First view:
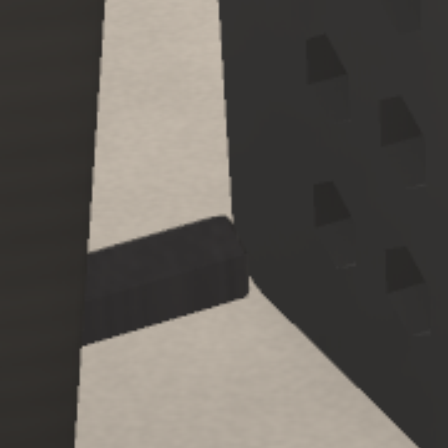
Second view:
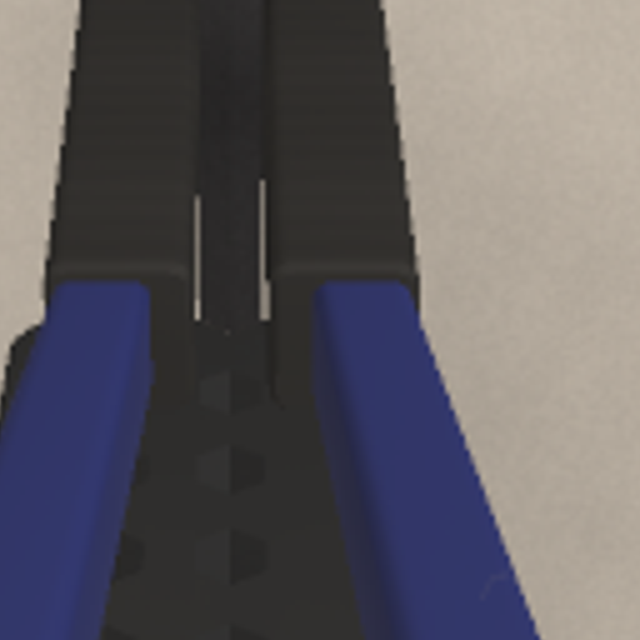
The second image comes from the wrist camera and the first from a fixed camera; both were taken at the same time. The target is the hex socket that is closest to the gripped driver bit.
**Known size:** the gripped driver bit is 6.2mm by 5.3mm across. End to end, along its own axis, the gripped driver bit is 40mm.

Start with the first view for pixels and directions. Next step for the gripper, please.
It's lined up and straight, so guide it straight in.
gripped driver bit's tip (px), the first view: [232, 255]
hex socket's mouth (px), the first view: [334, 224]
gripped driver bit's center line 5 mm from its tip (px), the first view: [160, 276]
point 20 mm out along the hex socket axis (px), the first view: [47, 311]
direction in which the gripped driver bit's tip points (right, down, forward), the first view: [0.90, -0.25, 0.36]
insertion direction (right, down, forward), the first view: [0.90, -0.25, 0.36]
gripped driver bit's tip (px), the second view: [231, 315]
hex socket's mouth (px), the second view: [231, 392]
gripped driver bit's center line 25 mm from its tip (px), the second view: [231, 45]
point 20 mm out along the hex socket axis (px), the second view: [231, 179]
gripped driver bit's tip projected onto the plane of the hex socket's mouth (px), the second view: [231, 392]
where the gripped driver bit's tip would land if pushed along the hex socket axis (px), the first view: [334, 224]
